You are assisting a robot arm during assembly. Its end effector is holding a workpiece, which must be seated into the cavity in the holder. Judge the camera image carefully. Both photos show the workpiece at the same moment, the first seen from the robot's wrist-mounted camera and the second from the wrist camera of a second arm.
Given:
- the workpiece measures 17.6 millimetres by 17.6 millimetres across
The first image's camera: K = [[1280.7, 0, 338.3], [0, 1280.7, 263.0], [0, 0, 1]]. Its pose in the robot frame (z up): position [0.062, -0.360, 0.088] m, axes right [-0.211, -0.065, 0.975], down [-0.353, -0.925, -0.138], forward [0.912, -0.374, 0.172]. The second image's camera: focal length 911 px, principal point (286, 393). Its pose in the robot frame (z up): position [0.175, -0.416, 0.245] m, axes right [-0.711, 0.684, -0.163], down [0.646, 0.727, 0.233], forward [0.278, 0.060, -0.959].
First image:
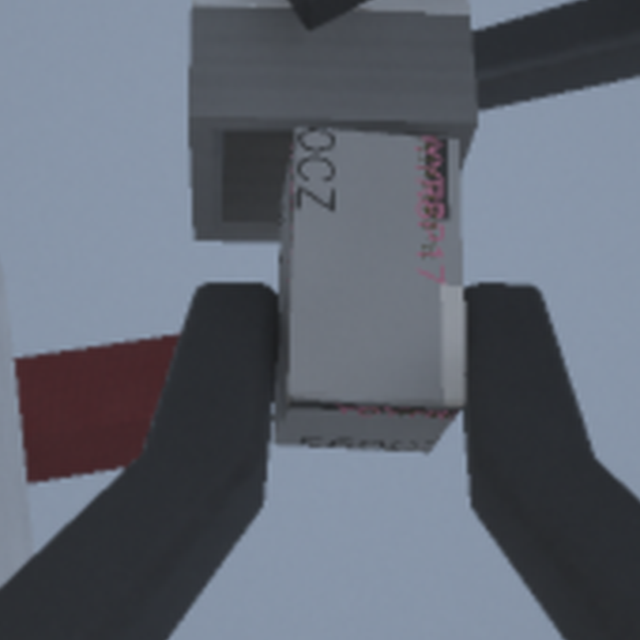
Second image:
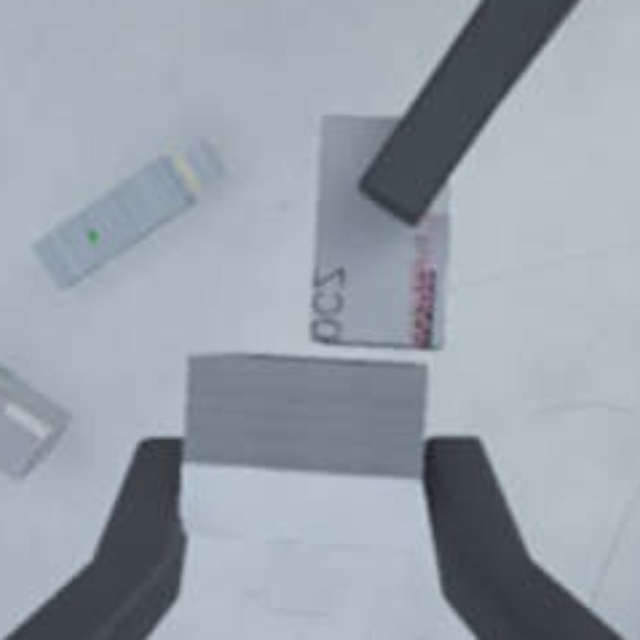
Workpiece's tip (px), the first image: (365, 169)
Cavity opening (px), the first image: (323, 187)
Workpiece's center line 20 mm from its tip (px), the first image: (365, 334)
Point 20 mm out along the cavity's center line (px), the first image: (326, 343)
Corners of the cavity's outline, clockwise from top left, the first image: (221, 133), (440, 139), (411, 232), (222, 229)
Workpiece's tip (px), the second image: (379, 346)
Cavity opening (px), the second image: (318, 359)
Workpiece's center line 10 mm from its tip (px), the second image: (384, 276)
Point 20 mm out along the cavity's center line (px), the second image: (326, 222)
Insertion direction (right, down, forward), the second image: [-0.05, 1.00, 0.07]
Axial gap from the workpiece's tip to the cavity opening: 2 mm
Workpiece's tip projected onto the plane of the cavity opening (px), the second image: (378, 363)
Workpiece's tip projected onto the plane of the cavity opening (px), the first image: (365, 151)
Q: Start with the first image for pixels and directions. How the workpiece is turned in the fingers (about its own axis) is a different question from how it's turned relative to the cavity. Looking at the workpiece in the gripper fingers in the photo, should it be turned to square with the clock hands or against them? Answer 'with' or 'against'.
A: against
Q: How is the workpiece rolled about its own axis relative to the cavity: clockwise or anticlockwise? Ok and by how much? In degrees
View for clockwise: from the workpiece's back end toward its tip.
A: Clockwise, 3°
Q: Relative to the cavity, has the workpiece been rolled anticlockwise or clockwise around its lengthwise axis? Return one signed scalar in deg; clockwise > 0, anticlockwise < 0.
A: +3
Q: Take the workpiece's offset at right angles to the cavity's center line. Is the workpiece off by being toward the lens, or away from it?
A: Toward the lens, 9 mm.
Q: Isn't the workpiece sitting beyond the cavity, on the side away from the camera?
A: No
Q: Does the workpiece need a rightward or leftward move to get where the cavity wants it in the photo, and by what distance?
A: Leftward, 5 mm
